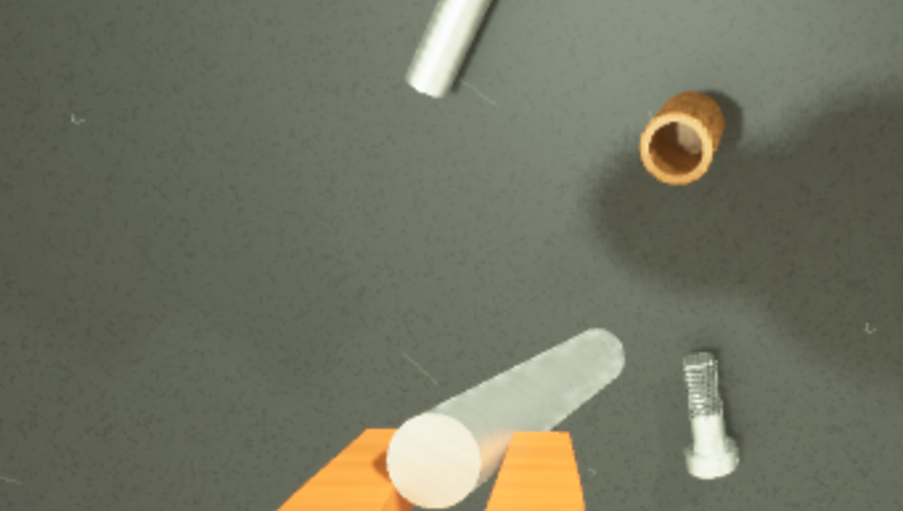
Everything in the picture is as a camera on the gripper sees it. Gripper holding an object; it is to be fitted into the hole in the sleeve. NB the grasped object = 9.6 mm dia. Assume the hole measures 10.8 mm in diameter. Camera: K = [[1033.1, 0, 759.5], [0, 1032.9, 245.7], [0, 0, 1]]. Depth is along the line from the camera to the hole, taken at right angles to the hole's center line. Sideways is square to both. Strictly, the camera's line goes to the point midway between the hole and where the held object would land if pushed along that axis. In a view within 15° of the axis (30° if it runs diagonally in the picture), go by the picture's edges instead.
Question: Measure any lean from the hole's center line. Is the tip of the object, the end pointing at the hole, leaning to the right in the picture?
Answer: Yes
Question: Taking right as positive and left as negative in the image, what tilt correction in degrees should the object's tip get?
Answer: -8°
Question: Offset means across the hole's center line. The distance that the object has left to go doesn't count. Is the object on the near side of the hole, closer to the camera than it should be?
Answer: No
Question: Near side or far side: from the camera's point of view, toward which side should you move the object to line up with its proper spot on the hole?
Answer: Near side
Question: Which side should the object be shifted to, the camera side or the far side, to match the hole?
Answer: The camera side, 29.9 mm.
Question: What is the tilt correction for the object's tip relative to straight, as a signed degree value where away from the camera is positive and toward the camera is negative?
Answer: -13°
